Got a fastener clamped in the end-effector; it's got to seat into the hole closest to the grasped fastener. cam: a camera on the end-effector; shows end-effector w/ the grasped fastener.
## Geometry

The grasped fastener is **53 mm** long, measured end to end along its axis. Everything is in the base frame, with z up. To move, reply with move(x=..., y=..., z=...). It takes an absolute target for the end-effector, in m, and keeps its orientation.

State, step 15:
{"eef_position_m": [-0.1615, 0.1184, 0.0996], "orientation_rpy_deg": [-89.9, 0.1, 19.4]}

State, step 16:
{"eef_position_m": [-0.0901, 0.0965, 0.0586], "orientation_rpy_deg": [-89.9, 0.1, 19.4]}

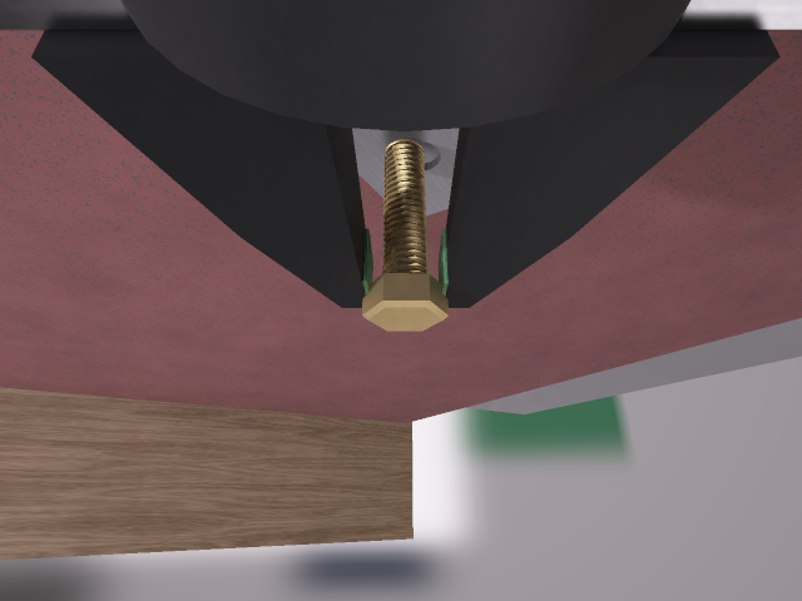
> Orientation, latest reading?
[-89.9, 0.1, 19.4]
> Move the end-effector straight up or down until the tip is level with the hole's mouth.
move(x=-0.0901, y=0.0965, z=0.0584)
